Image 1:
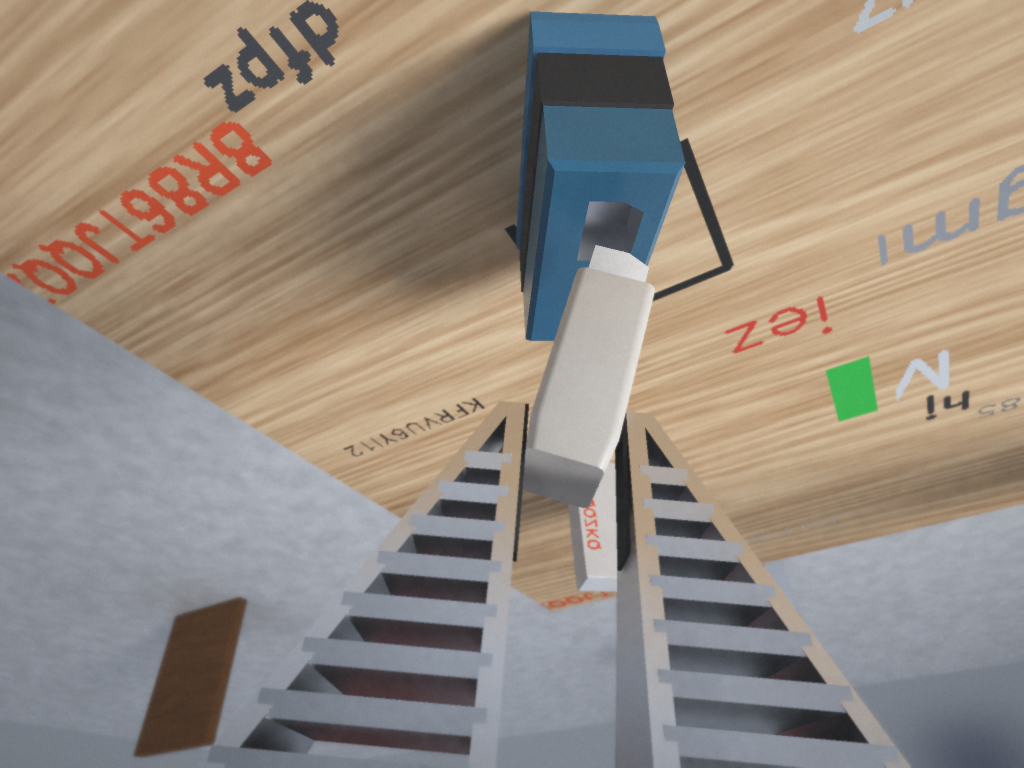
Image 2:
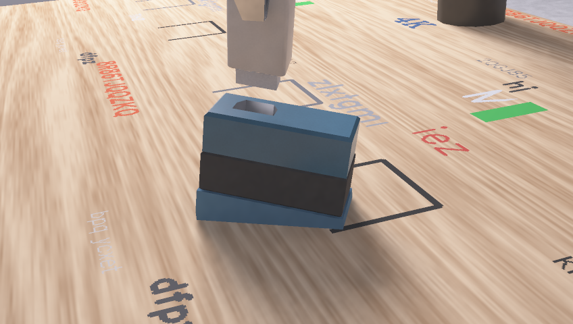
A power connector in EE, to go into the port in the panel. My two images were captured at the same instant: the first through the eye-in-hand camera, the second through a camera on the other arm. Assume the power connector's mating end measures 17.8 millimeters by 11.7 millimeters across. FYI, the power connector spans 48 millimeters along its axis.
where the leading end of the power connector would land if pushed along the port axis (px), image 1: (609, 233)
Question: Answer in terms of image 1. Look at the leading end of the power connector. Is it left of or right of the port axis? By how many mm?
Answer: left, 0.1 mm
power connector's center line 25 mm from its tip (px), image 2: (260, 29)
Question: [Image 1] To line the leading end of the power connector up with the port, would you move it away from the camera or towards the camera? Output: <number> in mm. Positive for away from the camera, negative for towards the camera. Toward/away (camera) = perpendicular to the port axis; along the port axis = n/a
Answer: -0.2
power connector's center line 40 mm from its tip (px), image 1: (570, 441)
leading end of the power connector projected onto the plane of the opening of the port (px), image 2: (257, 107)
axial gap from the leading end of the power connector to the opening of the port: 13.0 mm
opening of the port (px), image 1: (610, 233)
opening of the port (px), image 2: (256, 107)
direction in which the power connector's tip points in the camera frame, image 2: [-0.06, 0.71, 0.71]
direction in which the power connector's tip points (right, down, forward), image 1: [0.29, -0.84, 0.47]
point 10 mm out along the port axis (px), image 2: (258, 85)
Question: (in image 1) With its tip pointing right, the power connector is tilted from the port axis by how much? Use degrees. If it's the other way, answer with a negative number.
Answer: 18
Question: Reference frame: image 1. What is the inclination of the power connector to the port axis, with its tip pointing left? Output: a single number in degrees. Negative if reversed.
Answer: -18
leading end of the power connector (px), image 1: (616, 278)
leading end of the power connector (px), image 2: (259, 79)
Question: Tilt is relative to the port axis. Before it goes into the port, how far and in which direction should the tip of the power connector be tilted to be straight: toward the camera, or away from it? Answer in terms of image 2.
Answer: 18° toward the camera
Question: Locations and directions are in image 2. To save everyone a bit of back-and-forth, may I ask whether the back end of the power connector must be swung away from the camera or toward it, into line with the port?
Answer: Away
